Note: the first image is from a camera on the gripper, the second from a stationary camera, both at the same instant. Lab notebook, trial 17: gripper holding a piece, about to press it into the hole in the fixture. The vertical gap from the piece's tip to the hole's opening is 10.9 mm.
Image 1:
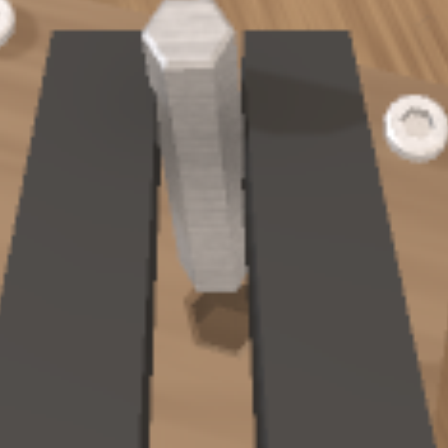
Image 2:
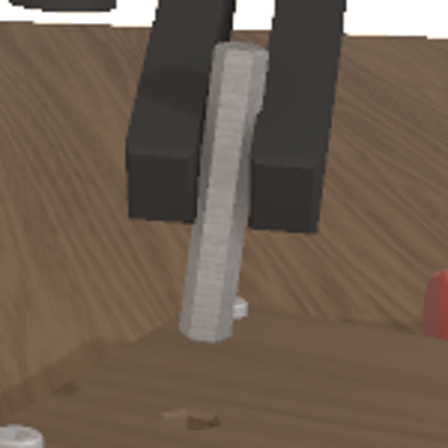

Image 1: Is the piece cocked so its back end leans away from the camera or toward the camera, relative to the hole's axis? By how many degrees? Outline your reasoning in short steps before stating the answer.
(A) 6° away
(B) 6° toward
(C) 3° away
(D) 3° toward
If it were straight, the piece would be seen about 21° from end-on
It's seen about 24° from end-on
Its back end leans 24 - 21 = 3° away from the camera, so its tip points toward the camera
Answer: C
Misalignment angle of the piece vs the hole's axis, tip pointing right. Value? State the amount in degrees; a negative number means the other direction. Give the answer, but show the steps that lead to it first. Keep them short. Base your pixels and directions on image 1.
Tip at x=216, y=260
30 mm back along its center line: x=193, y=72
If it were straight, that would be at x=218, y=89
The difference has a component of 25.4 px left
At about 14.51 px/mm, that's 25.4 / 14.51 = 1.8 mm
Its back end leans asin(1.8 / 30) = 3° that way, so its tip points right
Answer: 3
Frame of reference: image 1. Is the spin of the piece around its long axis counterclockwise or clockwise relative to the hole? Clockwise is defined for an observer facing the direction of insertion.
Counterclockwise
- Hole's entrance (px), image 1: x=227, y=311
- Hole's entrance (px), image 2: x=190, y=419
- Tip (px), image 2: x=204, y=336
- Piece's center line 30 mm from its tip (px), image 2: x=236, y=93
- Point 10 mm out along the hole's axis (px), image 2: x=196, y=341
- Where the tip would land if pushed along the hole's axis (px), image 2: x=198, y=421
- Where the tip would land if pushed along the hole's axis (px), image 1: x=216, y=308
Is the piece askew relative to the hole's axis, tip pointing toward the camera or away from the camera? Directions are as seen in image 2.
Away
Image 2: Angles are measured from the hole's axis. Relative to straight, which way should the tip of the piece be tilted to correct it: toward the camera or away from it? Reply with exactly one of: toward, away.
toward
